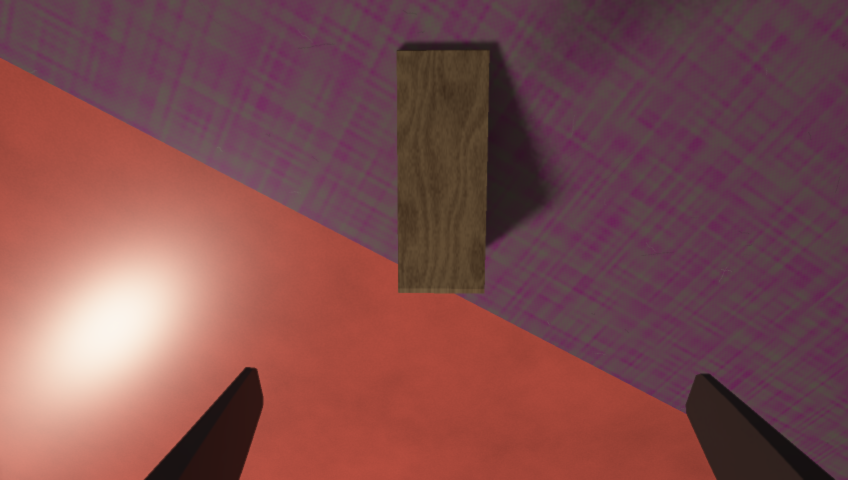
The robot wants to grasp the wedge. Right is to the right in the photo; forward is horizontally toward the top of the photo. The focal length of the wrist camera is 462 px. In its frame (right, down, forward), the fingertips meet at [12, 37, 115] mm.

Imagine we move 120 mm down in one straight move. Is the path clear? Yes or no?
No
